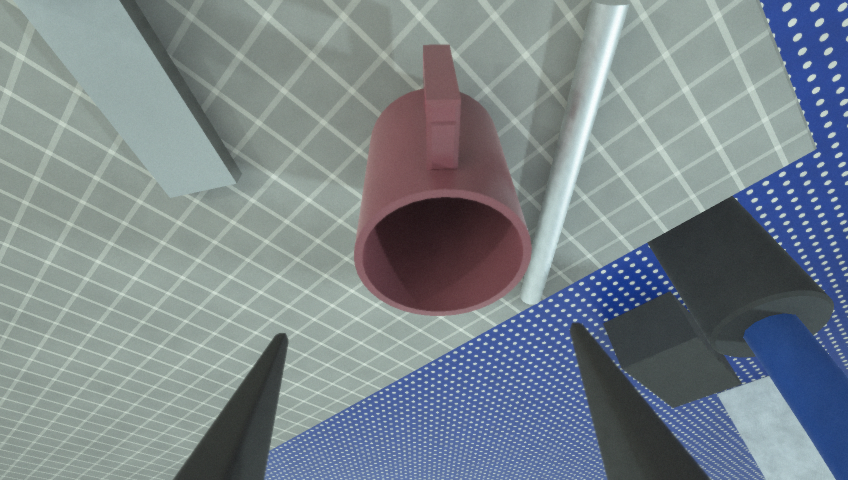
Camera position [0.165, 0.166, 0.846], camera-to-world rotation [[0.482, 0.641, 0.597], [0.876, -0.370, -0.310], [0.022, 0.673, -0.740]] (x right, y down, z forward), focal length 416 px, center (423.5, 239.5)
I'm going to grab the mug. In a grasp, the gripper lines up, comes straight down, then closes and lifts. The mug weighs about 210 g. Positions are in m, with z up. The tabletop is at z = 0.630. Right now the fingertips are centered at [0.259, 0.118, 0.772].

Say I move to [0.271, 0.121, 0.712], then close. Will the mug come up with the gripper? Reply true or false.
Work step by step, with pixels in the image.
Open fingertips: [342, 231] and [544, 224]
Their height above the table: 0.082 m
Way in: clear.
The fingers overlap it by 0.010 m from their tips.
Width at the pads: 0.072 m
Once gripped, the pads press on it about 10° from head-on.
Weight: about 210 g
Center of mass: [437, 179], 0.005 m horizontally from the middle of where it's gripped
The pads can hold that.
Answer: true

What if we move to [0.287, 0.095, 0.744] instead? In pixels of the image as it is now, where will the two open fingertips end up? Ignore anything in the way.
[305, 329] and [515, 321]

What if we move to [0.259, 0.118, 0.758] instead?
[296, 302] and [559, 292]
